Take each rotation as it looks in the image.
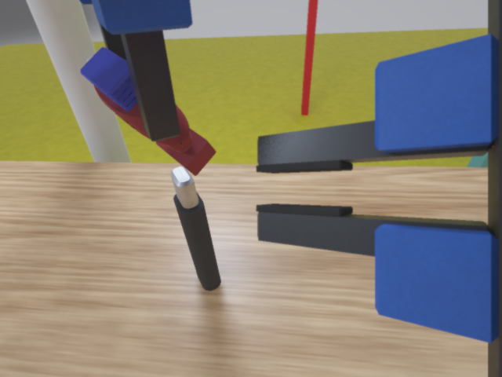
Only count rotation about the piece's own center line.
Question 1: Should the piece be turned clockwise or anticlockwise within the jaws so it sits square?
Clockwise
